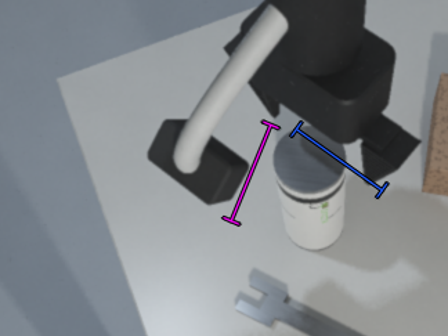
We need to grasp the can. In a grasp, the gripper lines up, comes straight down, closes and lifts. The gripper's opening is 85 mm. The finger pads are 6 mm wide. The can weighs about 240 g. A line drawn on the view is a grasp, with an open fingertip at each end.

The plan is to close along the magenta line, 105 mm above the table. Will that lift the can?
No.
